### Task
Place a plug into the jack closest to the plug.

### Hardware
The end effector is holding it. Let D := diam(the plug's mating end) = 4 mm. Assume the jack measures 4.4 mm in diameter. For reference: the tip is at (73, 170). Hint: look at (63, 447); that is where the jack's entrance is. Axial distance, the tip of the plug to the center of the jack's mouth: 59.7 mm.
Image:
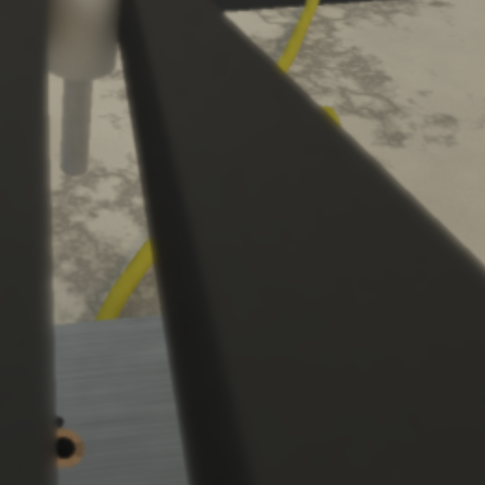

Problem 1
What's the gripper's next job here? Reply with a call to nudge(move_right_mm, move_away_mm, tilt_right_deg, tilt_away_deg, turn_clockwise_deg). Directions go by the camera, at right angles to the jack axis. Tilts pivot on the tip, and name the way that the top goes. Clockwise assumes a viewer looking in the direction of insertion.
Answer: nudge(0.1, -0.1, 0, 0, 0)
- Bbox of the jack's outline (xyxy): [50, 436, 75, 459]
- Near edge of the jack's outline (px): (62, 459)
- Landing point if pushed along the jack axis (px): (62, 447)
